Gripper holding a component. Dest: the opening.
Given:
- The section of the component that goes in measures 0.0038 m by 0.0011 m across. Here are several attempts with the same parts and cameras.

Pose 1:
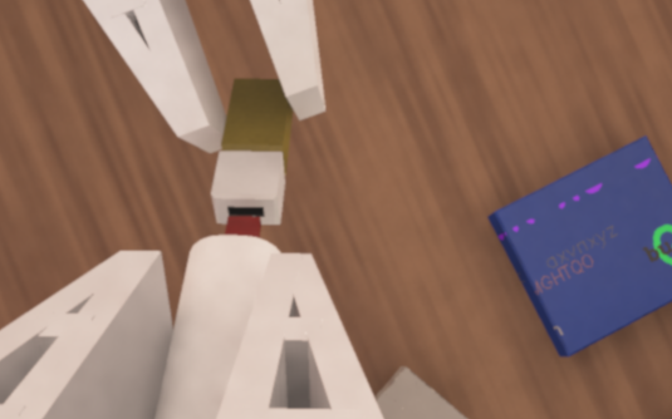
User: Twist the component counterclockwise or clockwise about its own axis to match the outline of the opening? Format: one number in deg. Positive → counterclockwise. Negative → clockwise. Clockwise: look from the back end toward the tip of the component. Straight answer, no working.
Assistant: 0
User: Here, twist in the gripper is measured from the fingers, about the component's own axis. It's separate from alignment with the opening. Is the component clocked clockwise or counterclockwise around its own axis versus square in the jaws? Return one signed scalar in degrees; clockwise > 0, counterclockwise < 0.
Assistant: 0
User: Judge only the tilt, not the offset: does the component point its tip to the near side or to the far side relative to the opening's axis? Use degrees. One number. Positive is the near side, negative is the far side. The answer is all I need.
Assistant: 0
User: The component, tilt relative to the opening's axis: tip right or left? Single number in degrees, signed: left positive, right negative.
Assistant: 0
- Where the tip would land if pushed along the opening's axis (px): (246, 211)
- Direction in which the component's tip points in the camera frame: [0.00, -0.78, 0.62]

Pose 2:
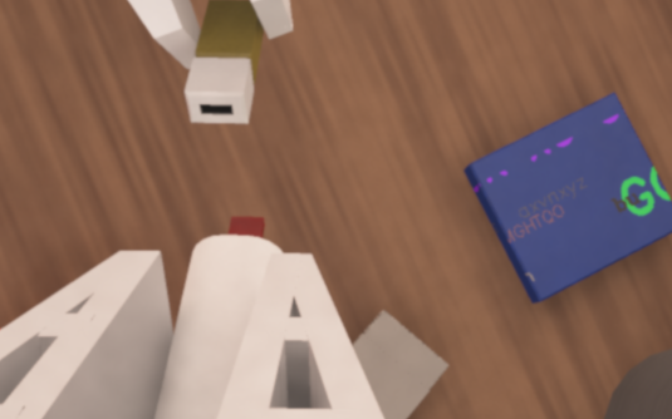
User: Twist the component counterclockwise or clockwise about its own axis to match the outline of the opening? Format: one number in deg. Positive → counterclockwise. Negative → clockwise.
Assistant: 0
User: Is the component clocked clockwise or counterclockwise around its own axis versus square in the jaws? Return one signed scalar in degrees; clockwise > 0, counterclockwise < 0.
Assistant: 0
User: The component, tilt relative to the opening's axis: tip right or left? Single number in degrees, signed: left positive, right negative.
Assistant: -1
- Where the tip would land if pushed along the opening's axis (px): (263, 119)
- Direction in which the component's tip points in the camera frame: [0.02, -0.78, 0.62]

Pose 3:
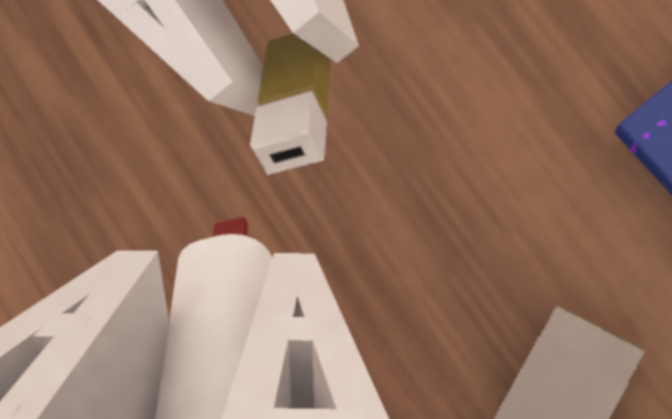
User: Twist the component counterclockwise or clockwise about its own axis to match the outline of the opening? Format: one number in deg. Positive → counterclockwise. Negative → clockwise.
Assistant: 4
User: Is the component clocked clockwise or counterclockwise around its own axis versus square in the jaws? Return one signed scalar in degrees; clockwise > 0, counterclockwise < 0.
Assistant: -16
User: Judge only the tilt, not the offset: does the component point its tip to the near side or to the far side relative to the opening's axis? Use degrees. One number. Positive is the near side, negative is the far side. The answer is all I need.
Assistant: -2
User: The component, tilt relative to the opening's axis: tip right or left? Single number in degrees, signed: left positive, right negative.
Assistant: 3
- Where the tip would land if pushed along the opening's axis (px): (240, 171)
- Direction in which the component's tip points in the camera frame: [-0.06, -0.77, 0.64]

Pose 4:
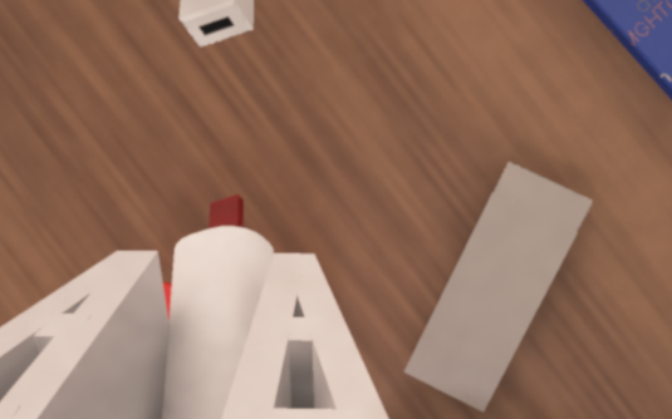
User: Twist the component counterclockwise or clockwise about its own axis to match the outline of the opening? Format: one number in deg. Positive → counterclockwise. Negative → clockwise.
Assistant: -4
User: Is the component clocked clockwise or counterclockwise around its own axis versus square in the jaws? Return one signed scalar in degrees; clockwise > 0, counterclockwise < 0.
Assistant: -25
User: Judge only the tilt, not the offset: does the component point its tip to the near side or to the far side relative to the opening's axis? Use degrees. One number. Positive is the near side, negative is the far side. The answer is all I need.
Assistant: 0
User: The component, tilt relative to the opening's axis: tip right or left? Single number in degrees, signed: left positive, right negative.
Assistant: 0
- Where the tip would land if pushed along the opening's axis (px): (232, 48)
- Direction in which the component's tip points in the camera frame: [-0.06, -0.88, 0.47]

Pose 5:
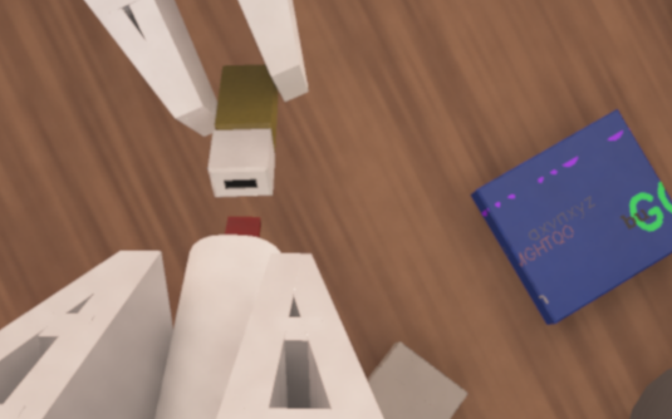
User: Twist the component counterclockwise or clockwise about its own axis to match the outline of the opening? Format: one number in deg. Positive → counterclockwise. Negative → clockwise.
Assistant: 2
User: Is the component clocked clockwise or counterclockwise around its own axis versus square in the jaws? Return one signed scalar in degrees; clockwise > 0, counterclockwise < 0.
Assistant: 0
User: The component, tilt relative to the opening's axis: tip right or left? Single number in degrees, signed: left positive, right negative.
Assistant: -3
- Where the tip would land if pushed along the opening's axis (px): (250, 161)
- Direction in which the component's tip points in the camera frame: [0.00, -0.78, 0.62]

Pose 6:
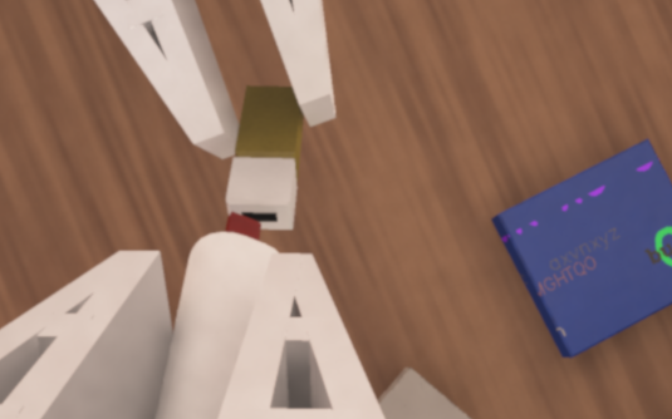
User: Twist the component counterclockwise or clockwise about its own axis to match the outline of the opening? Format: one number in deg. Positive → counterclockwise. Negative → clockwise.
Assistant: 30
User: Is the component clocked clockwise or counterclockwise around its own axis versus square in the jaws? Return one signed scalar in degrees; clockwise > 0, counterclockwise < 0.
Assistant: 30
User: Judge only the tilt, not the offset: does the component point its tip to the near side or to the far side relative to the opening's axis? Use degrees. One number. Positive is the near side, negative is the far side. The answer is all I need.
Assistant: 0
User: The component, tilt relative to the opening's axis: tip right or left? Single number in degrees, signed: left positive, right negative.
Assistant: 0
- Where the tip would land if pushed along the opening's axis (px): (246, 206)
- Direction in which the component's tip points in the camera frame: [0.00, -0.78, 0.62]

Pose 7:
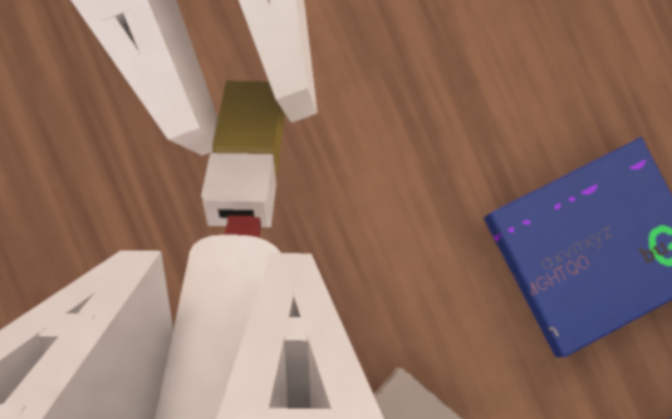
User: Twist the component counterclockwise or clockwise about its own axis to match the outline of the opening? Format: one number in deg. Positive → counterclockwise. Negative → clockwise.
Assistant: 0
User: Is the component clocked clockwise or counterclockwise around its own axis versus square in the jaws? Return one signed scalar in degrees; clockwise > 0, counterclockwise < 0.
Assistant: 0
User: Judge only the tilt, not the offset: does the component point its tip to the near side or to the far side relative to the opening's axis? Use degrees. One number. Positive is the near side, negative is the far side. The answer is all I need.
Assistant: 0
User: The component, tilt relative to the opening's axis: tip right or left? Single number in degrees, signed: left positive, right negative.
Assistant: 0
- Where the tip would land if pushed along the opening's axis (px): (245, 212)
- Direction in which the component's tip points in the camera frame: [0.00, -0.78, 0.62]

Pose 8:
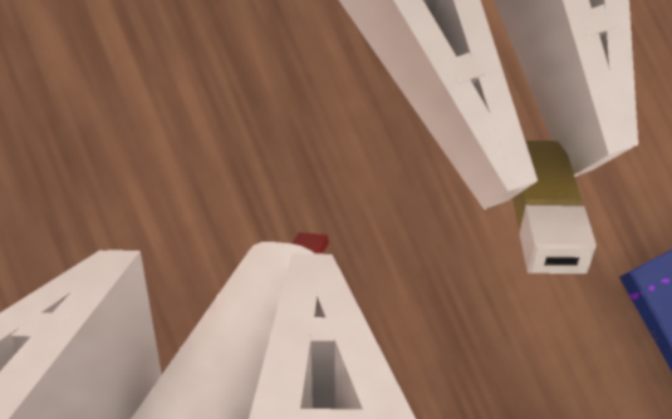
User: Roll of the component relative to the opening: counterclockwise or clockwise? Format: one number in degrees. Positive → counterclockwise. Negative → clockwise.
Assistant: 12
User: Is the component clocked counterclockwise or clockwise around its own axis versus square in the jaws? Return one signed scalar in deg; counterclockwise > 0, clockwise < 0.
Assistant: 12
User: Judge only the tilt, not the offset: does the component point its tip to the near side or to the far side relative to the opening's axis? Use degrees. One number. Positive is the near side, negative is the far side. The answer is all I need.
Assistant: -3
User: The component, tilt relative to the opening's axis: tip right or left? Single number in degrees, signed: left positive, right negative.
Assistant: -19
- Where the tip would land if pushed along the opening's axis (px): (315, 225)
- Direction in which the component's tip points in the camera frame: [0.33, -0.68, 0.66]
